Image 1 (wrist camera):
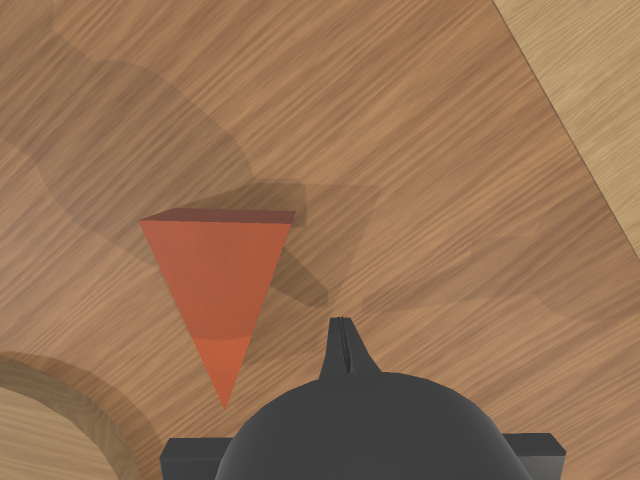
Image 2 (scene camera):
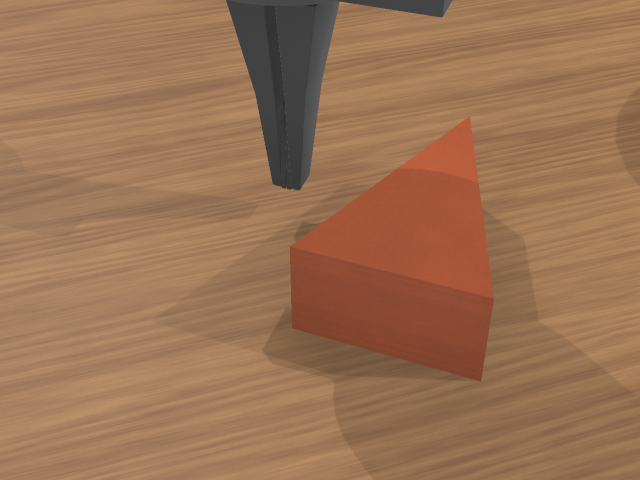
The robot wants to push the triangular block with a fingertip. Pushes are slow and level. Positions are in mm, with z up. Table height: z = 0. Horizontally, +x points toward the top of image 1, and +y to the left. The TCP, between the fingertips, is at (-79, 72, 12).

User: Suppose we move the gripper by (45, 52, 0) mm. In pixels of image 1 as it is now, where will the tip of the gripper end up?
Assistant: (211, 223)

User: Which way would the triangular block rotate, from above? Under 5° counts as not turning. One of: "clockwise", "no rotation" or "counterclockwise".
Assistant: counterclockwise

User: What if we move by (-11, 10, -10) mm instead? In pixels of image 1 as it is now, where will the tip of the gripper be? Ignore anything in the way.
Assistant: (316, 335)
